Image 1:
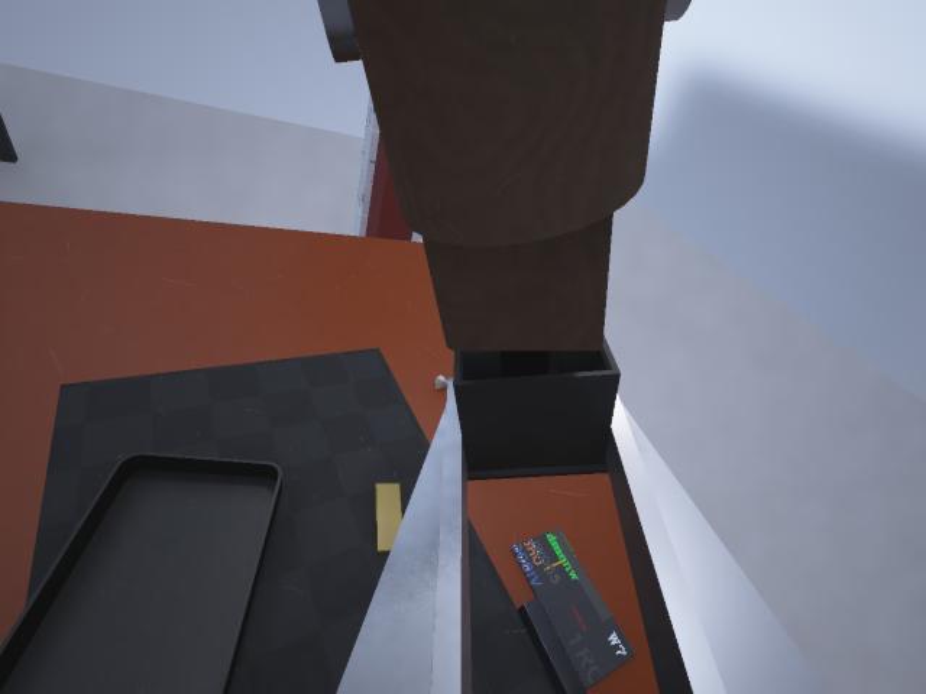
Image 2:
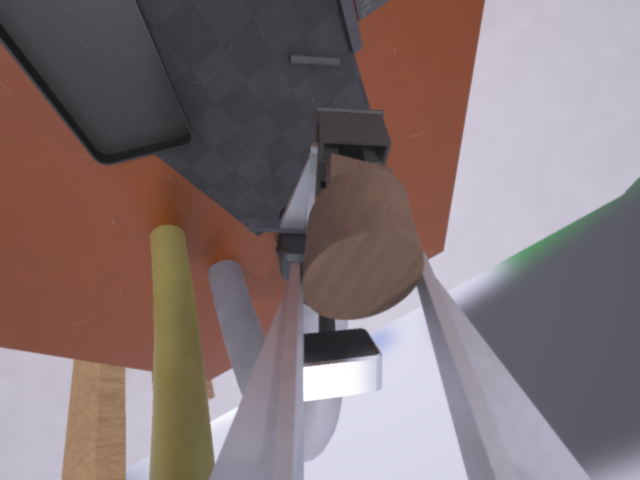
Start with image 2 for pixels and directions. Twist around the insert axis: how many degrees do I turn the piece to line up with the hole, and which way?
11°, counterclockwise
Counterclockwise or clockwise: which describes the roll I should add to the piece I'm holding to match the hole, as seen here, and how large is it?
Counterclockwise, 11°.
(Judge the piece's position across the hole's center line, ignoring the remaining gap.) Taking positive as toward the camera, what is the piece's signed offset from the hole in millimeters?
-2.1 mm
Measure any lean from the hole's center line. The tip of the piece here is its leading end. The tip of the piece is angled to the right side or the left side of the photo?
It is angled to the right side.
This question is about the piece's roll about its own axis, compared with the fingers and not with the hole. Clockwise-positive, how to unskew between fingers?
-20°
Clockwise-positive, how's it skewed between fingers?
+20°
